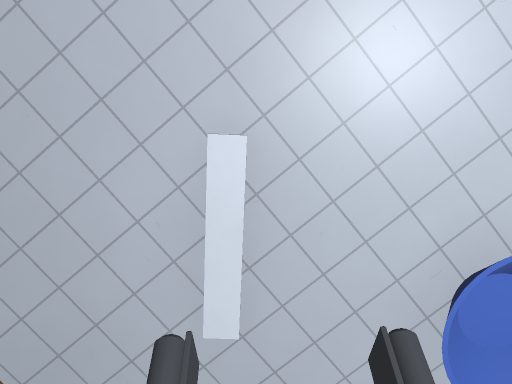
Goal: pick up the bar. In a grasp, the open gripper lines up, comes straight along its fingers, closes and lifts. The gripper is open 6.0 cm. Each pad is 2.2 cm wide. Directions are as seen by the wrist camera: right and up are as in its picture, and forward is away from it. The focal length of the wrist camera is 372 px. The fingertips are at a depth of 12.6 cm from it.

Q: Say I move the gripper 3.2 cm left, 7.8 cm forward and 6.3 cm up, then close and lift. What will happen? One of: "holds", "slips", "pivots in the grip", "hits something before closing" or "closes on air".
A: closes on air

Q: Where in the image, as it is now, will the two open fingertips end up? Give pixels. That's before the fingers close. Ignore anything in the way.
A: [160, 172] and [270, 170]

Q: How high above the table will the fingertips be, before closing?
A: 3.7 cm

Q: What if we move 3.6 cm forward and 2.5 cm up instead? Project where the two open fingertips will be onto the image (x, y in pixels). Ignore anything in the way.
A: [209, 254] and [347, 251]

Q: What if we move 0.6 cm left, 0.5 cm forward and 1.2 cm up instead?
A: [180, 307] and [351, 302]

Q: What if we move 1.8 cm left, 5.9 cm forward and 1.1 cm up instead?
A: [178, 274] and [299, 272]

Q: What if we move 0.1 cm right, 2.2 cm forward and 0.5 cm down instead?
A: [208, 336] and [359, 332]
